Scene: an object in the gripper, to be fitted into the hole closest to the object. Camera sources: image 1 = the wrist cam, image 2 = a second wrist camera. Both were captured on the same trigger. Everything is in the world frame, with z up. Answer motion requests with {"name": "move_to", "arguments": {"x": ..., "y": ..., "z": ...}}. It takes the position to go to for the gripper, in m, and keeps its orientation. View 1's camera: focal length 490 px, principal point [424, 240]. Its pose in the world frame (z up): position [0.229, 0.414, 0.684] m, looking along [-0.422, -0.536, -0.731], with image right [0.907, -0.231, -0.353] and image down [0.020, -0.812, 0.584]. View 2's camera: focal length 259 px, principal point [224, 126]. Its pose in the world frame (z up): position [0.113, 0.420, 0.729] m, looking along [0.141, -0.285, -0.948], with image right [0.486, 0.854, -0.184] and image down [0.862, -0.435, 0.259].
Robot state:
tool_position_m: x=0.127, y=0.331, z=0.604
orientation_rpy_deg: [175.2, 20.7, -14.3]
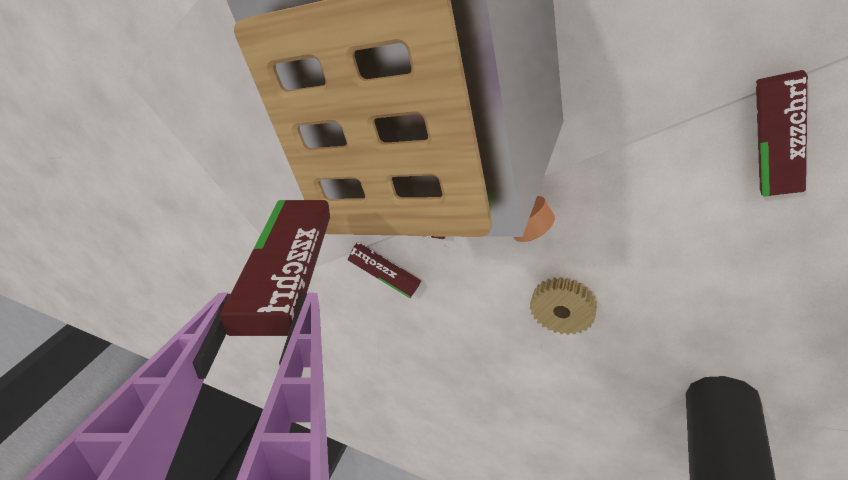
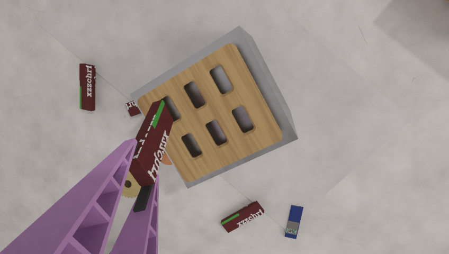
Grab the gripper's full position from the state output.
x=0.127, y=0.331, z=0.604
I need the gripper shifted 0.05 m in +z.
{"name": "move_to", "arguments": {"x": 0.127, "y": 0.331, "z": 0.654}}
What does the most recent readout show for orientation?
[175.2, 20.7, -14.3]
